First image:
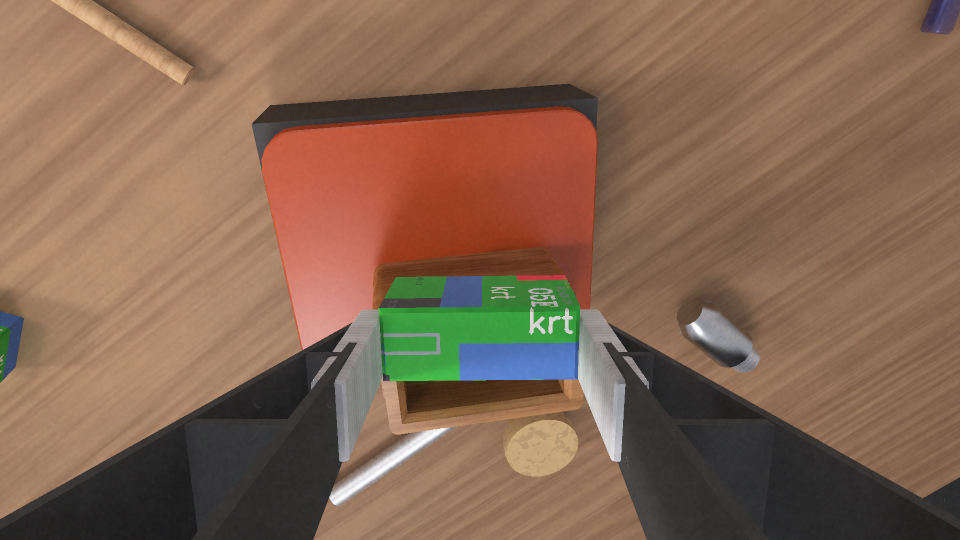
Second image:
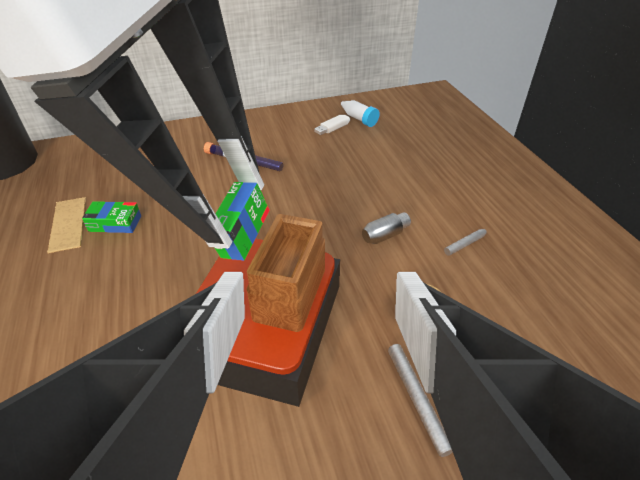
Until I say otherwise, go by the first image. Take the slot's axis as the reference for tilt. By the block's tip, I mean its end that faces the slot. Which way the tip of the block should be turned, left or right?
It should be turned to the left.
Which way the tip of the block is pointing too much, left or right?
It points too much to the right.
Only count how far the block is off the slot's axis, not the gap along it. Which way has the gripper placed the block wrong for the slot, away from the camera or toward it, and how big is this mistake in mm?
Toward the camera, 27.3 mm.
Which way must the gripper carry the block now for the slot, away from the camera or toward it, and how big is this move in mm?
Away from the camera, 27.3 mm.
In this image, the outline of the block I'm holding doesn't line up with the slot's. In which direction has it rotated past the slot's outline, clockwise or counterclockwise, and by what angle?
Clockwise, 2.6°.
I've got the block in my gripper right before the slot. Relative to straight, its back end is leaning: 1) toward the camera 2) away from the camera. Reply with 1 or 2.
1
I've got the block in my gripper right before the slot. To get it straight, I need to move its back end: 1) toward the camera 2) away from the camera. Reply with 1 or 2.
2
